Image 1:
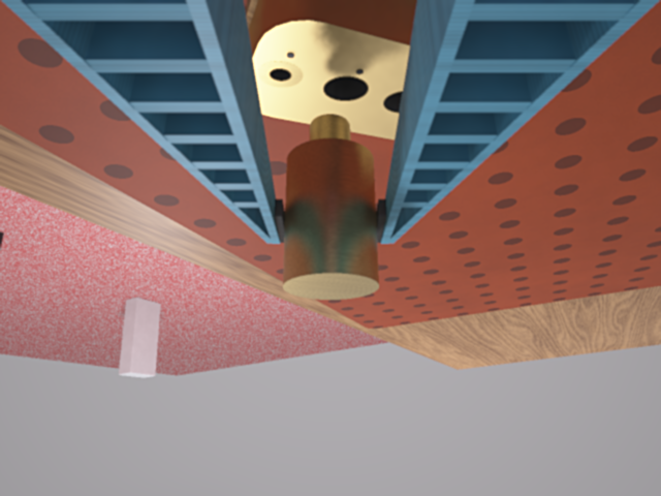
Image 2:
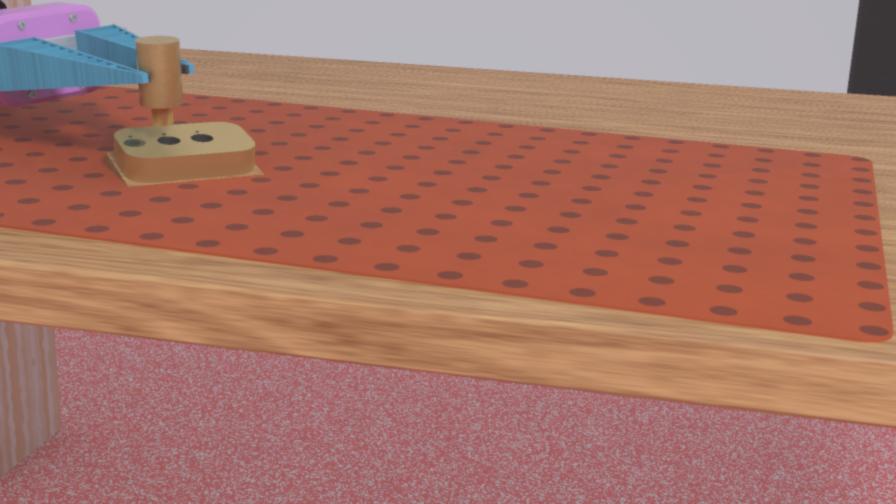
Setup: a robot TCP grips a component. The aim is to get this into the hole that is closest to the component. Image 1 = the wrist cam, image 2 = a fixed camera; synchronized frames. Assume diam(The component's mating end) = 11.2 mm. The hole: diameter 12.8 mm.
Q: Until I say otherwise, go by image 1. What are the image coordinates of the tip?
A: x=329, y=125
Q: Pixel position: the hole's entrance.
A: x=345, y=89
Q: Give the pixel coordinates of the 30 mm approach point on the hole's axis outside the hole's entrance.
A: x=346, y=191
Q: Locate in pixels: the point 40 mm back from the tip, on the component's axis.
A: x=330, y=263
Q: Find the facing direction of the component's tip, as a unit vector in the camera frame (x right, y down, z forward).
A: [-0.01, -0.94, 0.35]
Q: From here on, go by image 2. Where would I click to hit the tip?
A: x=162, y=123
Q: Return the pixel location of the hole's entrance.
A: x=168, y=140
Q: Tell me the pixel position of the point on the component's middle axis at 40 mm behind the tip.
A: x=158, y=51
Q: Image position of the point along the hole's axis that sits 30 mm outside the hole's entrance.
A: x=169, y=88
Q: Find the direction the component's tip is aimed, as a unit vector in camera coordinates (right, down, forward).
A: [-0.02, 0.93, 0.36]
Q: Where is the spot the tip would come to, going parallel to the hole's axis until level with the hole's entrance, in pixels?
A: x=162, y=142
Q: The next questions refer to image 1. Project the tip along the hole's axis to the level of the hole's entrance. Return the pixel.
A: x=329, y=90
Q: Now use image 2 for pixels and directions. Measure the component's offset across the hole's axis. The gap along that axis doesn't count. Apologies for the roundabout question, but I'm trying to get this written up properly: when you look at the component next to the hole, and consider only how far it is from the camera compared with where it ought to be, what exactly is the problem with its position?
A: It's too close to the camera
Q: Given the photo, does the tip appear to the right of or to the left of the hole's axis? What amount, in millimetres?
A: Left, 3.2 mm
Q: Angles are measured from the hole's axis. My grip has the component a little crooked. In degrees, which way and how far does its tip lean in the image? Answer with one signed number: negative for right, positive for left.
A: -4.0°
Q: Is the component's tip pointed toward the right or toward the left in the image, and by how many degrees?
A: Toward the right, 4.0°
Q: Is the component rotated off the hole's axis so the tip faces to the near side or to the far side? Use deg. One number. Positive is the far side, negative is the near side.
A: -5.8
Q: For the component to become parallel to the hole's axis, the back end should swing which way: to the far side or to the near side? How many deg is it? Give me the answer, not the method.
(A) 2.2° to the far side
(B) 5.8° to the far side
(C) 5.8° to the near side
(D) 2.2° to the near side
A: C
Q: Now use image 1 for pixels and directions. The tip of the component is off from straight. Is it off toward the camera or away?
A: away
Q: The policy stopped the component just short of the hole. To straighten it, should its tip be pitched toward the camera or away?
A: Its tip should be pitched toward the camera.
